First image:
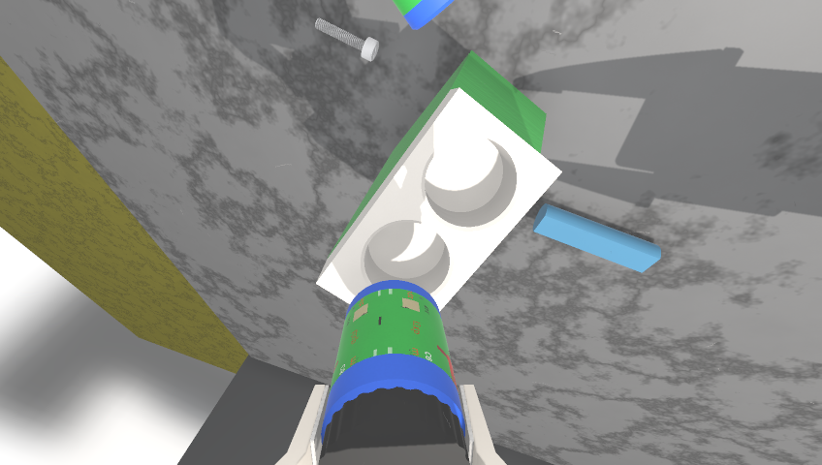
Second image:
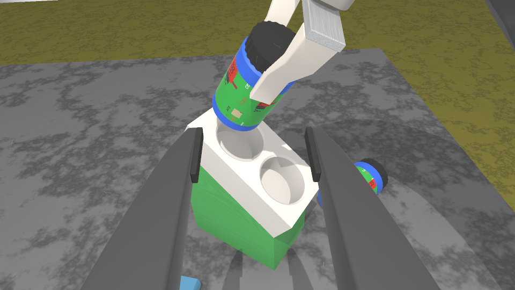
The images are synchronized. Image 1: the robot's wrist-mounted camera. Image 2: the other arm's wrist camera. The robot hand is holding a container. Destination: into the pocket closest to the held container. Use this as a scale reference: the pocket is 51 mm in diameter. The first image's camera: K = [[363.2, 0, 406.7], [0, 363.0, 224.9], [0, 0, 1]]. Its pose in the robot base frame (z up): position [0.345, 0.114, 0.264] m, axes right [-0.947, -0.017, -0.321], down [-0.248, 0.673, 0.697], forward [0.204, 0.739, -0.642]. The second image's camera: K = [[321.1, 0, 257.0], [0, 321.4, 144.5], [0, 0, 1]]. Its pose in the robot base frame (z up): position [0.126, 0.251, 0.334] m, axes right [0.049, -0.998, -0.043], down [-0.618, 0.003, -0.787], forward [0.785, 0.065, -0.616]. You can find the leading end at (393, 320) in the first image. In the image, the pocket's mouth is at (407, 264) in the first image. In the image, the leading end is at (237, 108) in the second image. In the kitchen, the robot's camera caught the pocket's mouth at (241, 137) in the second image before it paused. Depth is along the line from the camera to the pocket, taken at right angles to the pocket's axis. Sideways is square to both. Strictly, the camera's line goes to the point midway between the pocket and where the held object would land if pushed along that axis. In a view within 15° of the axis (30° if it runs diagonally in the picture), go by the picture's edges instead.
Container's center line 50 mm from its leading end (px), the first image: (393, 392)
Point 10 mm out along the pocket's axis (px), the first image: (407, 271)
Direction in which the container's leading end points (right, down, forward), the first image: [-0.04, -0.33, 0.94]
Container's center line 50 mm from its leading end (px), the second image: (260, 75)
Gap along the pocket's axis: 30.6 mm
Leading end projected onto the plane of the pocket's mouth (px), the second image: (225, 126)
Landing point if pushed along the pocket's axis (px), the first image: (394, 291)
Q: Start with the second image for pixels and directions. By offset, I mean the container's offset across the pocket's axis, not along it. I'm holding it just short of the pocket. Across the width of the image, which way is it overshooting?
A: To the left.
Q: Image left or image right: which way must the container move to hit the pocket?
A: Image right
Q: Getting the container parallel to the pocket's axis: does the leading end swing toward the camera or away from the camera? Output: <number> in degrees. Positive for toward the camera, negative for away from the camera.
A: 1
